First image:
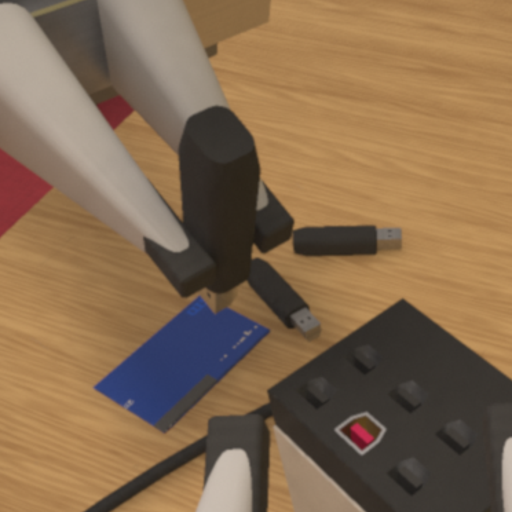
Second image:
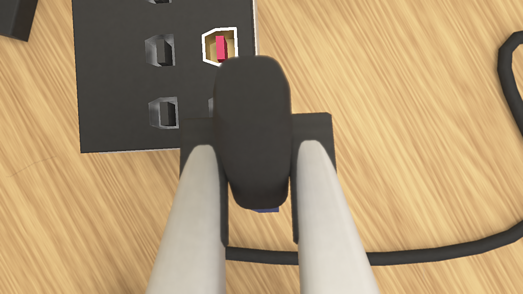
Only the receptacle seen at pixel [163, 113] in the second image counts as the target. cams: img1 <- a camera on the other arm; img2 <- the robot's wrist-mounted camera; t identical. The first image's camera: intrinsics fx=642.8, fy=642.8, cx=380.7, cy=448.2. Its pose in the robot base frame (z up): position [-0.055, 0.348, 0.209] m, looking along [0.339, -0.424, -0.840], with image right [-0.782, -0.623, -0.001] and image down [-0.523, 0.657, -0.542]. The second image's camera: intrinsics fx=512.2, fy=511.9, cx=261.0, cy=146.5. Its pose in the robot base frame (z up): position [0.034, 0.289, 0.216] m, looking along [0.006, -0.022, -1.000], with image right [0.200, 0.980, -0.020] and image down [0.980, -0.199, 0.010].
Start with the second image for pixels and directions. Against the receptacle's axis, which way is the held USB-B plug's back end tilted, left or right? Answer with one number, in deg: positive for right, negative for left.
-1

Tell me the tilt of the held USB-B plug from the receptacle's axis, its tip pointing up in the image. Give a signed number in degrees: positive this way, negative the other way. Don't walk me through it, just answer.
-22

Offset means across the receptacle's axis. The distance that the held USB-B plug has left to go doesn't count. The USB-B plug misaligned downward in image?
Yes

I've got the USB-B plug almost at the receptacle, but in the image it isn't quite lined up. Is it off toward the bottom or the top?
bottom

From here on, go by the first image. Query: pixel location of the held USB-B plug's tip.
x=217, y=293

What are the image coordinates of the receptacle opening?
x=364, y=358

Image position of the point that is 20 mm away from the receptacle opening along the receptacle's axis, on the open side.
x=362, y=304

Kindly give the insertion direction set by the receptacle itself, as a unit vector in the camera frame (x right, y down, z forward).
[0.00, 0.54, 0.84]

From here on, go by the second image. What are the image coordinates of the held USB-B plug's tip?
x=261, y=195

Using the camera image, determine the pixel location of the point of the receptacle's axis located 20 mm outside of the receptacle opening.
x=145, y=108

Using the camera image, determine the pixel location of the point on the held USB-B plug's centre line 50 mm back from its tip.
x=250, y=93

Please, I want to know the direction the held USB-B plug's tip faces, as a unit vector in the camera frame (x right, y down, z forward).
[0.03, 0.36, 0.93]

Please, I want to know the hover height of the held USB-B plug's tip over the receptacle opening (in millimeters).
25.6 mm

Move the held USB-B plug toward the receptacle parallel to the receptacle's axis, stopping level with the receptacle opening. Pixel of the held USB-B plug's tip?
x=263, y=185

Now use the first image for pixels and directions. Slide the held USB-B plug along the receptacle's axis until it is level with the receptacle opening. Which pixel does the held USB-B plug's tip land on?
x=238, y=365
